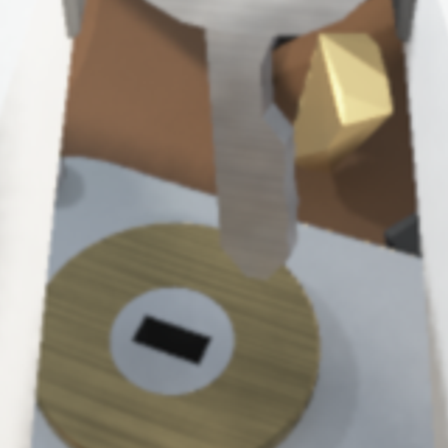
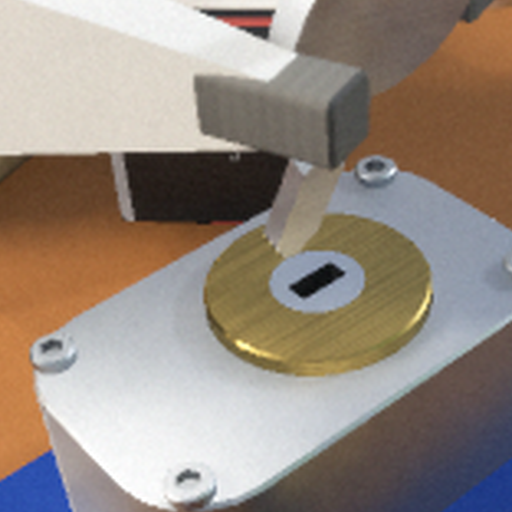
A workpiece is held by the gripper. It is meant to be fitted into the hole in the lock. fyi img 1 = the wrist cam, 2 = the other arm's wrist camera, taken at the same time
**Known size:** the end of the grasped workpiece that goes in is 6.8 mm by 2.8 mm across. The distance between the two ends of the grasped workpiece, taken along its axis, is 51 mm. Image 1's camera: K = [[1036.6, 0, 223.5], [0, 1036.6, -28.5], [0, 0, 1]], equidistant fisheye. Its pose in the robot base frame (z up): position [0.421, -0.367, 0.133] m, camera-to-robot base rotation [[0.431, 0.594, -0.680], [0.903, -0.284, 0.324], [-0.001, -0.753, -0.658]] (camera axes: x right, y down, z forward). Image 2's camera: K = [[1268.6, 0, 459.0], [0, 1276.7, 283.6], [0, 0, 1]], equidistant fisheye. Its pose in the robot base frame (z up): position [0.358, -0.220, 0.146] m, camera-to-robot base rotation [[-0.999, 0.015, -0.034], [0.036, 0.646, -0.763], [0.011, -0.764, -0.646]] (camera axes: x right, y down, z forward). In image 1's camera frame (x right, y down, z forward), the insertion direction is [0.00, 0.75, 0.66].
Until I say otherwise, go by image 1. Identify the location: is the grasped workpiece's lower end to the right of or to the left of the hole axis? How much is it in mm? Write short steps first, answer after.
Tip at (261, 269), hole at (171, 339)
Gap along the axis ≈ 12.3 mm
Pushed straight in, it lands at (258, 332)
Its miss has a component of 86.4 px right
Scale that way ≈ 9.68 px/mm
Offset = 86.4 / 9.68 = 8.9 mm
=> right, 8.9 mm

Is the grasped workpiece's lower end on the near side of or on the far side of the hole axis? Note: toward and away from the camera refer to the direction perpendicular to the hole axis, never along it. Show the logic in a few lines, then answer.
Image 1: tip at (261, 269), hole at (171, 339)
Image 2: tip at (283, 248), hole at (317, 280)
Let g be the gap along the axis, d the offset away from image 1's camera, and s the offset to the right in image 1
s ≈ 8.9 mm
In image 1 it looks 5.9 mm out along the axis: 0.48 g + 0.87 d - 0.07 s = 5.9
In image 2 it looks 4.3 mm out along the axis: 0.77 g - 0.32 d - 0.55 s = 4.3
Solving: g = 12.2 mm, d = 0.7 mm
=> far side

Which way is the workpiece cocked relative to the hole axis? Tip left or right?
right

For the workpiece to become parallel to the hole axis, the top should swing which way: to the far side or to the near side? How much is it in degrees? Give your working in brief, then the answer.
Tip at (261, 269)
20 mm back along its center line: (252, 81)
If it were straight, that would be at (268, 135)
The difference has a component of 64.2 px to the far side
At about 9.11 px/mm, that's 64.2 / 9.11 = 7.0 mm
Its top leans asin(7.0 / 20) = 20° that way, so its tip points to the near side
=> near side, 20°

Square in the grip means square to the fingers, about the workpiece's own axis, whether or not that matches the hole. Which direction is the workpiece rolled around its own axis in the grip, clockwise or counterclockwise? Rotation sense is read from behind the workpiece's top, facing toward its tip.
clockwise

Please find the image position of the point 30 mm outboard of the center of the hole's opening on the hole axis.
(156, 162)

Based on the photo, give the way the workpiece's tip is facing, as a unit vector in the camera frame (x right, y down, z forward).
[0.05, 0.93, 0.35]

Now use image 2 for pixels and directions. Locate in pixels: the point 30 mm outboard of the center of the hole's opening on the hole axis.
(303, 87)

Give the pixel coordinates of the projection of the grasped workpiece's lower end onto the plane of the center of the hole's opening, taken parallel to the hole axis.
(291, 323)

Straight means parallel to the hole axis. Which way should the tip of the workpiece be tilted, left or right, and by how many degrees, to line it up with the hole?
Right, 19 degrees

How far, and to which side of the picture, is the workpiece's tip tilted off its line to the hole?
19° to the left
